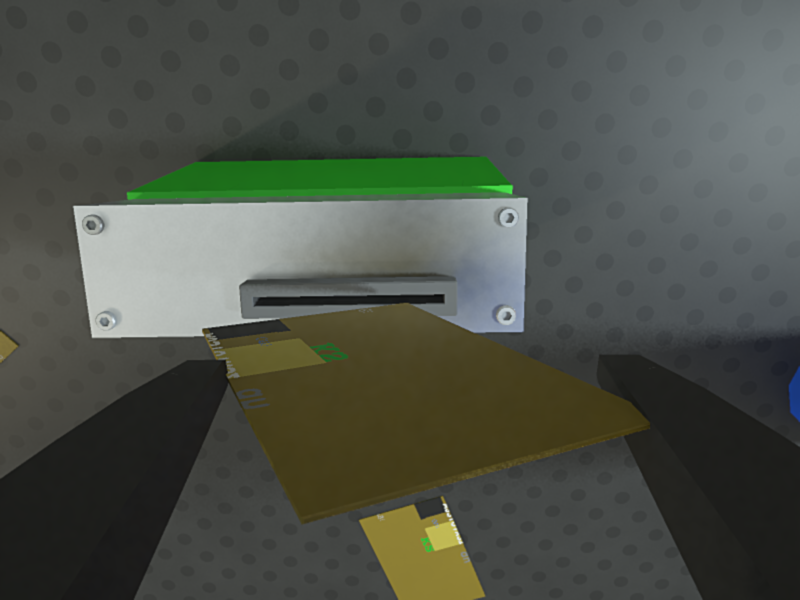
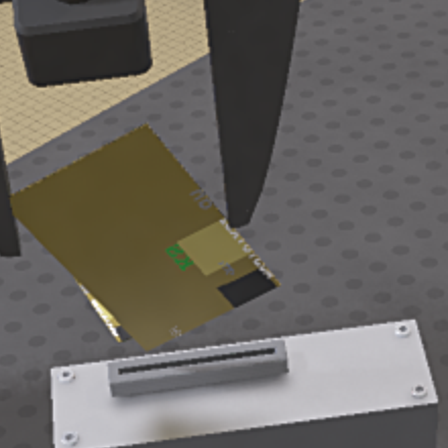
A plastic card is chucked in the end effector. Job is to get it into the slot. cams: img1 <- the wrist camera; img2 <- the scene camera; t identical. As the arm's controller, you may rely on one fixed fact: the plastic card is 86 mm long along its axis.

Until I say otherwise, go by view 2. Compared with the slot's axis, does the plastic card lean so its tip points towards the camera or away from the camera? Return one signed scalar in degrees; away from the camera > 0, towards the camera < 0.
+1
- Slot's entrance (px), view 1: (348, 300)
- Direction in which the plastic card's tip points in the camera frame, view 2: [0.48, 0.58, 0.66]
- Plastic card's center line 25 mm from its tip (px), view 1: (345, 340)
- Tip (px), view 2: (212, 318)
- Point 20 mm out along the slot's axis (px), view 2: (192, 321)
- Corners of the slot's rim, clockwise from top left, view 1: (252, 297), (444, 294), (444, 303), (253, 306)
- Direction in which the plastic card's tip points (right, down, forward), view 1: [-0.43, -0.19, 0.88]
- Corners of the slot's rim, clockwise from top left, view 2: (118, 368), (274, 347), (275, 352), (118, 374)
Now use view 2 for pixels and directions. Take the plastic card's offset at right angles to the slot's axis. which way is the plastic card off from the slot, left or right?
right
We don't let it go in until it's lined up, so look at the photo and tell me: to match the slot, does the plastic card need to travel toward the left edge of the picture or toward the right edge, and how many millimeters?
Toward the left edge, 7 mm
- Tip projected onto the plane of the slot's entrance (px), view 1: (323, 298)
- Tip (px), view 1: (312, 316)
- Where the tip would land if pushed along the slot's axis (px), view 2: (217, 359)
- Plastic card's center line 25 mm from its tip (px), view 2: (175, 276)
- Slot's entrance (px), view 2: (197, 360)
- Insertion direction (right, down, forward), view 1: [0.01, -0.22, 0.97]
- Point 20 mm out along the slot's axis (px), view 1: (340, 317)
